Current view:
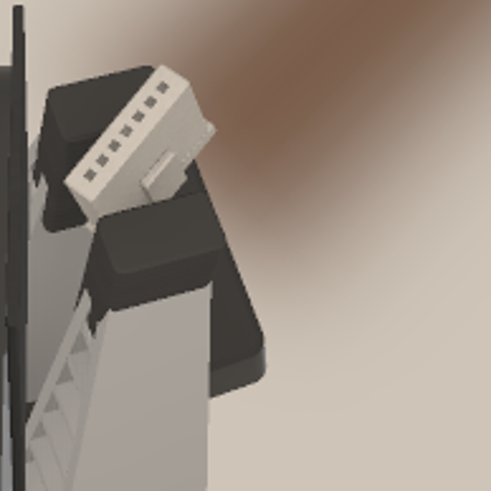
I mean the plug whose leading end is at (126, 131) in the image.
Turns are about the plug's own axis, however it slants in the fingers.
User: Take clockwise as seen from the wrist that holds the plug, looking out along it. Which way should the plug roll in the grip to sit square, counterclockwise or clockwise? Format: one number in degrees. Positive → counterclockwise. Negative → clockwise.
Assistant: 30
